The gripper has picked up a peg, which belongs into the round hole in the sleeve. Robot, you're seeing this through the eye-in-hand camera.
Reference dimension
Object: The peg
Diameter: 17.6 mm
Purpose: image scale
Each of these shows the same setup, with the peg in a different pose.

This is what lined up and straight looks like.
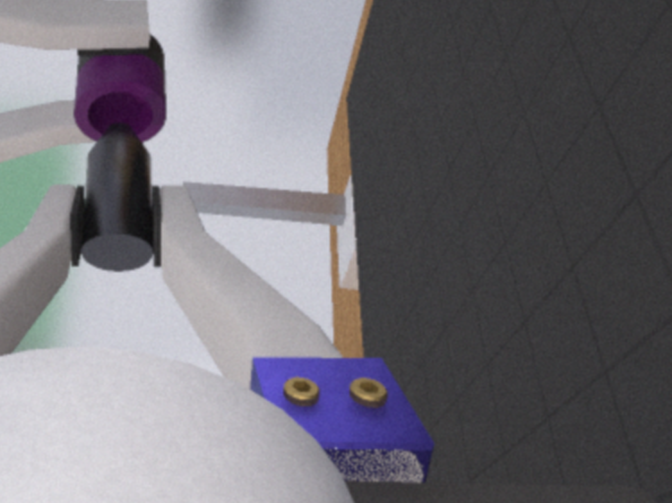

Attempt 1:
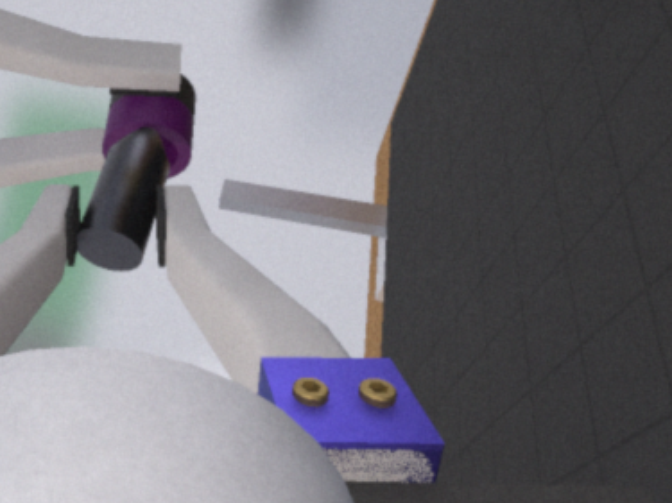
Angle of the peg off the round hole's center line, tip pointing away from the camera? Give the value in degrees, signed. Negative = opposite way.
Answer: +2.9

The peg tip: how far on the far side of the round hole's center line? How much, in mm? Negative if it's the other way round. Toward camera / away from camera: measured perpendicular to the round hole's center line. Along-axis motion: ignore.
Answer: -10.5
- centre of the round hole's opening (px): [146, 153]

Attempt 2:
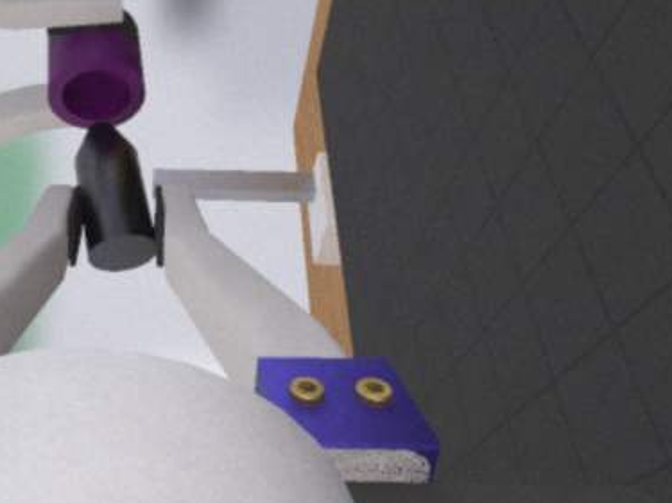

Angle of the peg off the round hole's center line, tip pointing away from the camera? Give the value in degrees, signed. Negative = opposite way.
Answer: -1.2

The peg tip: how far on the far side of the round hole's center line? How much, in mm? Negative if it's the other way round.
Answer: +9.5
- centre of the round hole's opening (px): [96, 96]

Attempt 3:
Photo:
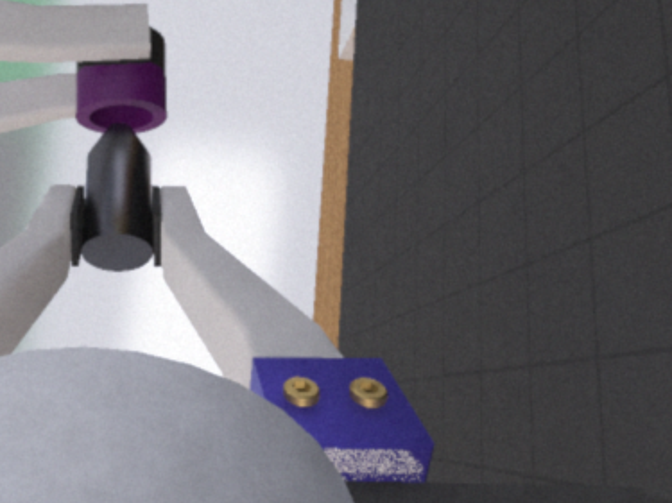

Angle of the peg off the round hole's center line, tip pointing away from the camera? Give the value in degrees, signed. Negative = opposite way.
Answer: +21.3

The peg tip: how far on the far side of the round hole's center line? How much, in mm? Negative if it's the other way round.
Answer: -5.7
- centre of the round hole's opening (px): [121, 118]

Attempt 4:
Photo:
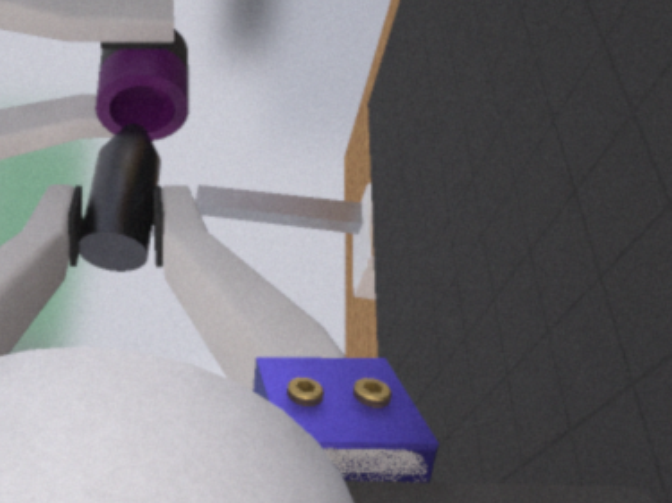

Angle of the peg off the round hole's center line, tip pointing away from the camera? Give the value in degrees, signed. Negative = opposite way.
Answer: +0.2

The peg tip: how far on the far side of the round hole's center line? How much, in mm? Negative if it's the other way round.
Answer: +1.7
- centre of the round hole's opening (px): [142, 110]

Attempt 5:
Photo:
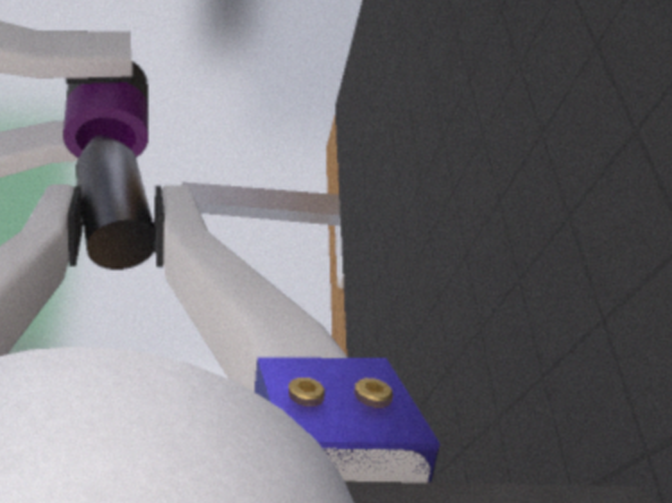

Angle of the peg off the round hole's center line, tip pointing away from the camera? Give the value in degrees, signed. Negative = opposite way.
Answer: +11.9

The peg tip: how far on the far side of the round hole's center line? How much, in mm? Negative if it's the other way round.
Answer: -9.4
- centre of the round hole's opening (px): [105, 138]

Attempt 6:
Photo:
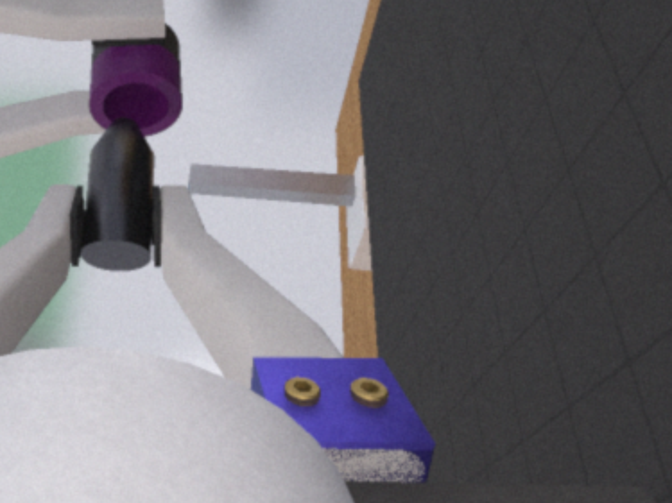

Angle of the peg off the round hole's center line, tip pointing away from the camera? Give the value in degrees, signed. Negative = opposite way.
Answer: -4.1

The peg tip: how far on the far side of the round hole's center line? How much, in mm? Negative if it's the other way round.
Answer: -0.4
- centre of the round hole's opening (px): [135, 106]

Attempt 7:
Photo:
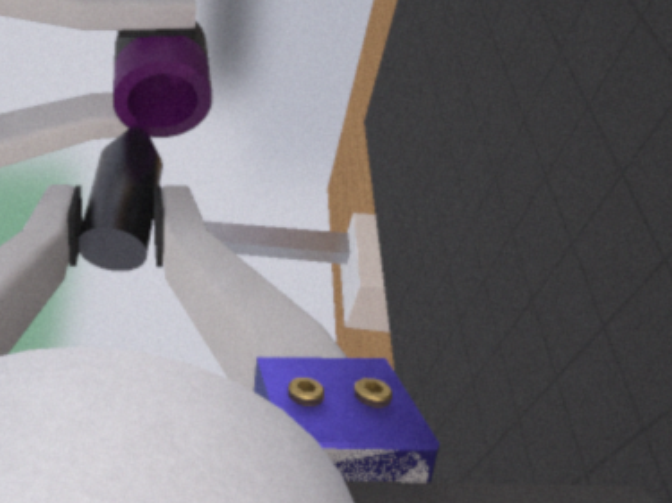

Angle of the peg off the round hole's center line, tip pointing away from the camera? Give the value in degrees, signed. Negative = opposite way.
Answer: +0.7

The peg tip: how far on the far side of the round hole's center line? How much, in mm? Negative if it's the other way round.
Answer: +12.1
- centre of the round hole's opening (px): [162, 101]
